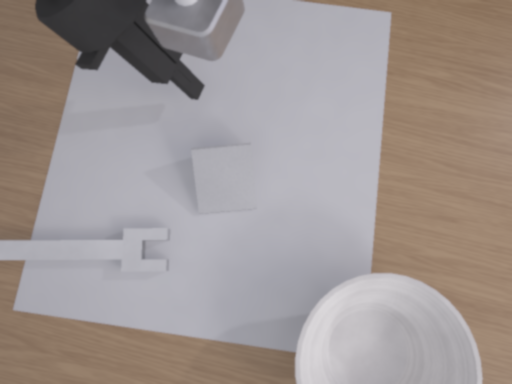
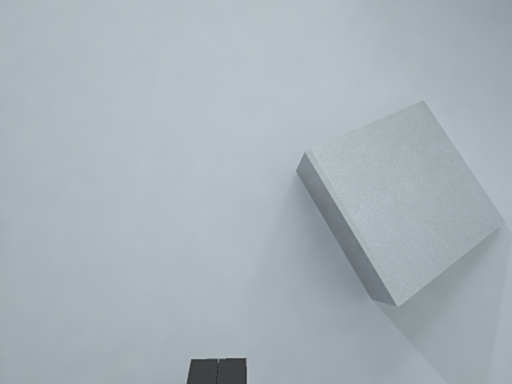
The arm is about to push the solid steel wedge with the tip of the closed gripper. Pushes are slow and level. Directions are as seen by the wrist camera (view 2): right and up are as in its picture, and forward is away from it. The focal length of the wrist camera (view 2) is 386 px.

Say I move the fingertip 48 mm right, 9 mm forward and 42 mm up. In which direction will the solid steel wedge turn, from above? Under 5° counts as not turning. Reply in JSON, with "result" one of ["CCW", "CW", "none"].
{"result": "none"}
